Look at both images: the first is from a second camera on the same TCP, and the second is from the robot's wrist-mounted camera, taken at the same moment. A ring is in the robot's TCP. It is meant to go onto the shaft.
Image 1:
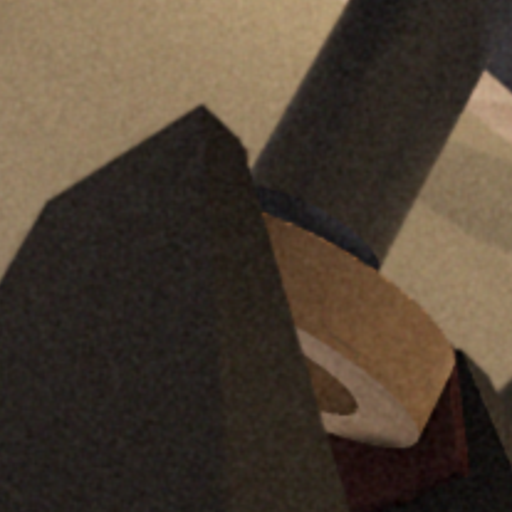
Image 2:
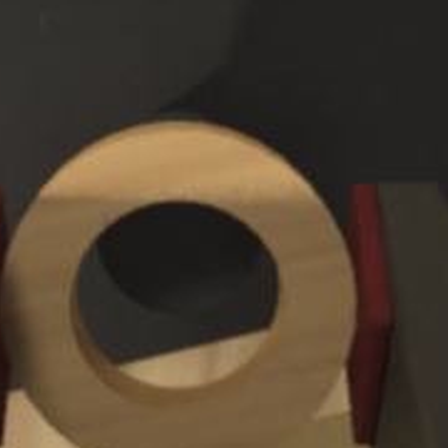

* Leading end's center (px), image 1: (305, 290)
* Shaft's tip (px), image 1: (306, 234)
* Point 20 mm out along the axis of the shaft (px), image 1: (208, 410)
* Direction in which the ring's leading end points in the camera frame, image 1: [0.46, -0.82, 0.34]
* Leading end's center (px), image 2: (178, 288)
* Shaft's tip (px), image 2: (179, 233)
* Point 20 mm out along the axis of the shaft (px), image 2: (179, 273)
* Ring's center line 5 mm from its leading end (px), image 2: (178, 299)
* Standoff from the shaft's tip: 6 mm
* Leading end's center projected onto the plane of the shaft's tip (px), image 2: (178, 275)
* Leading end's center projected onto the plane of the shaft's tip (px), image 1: (335, 237)
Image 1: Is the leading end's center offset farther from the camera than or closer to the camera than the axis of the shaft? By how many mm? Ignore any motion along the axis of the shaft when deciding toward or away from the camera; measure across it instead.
Closer, 3 mm
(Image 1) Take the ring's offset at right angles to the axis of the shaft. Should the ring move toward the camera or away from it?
away
